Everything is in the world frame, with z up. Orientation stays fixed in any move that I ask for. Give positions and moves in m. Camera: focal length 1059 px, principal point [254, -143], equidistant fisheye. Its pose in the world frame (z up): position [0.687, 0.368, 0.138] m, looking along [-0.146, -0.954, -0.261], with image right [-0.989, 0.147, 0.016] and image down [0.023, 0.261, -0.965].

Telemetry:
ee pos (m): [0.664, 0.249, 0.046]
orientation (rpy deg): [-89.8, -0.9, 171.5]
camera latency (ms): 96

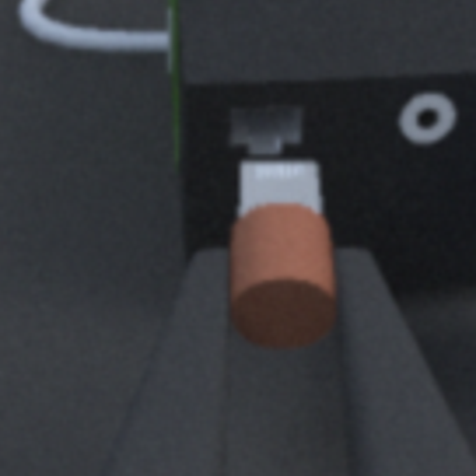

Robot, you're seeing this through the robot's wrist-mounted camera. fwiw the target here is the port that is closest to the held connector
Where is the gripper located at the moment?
[0.664, 0.249, 0.046]
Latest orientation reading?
[-89.8, -0.9, 171.5]
